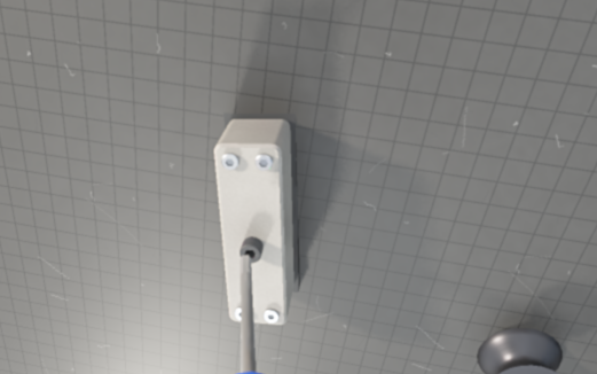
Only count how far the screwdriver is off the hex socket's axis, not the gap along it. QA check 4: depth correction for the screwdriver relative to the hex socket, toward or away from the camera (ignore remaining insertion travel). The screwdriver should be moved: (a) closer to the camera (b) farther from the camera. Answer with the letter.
b

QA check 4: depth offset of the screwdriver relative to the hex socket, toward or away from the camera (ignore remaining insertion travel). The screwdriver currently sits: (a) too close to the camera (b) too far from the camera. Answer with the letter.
a

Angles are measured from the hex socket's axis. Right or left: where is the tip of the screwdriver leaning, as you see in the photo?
left

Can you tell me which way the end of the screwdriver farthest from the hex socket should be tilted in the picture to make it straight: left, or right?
Left

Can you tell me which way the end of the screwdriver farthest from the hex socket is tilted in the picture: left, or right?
Right

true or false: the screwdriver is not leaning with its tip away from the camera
false

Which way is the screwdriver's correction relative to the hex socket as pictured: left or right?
Right
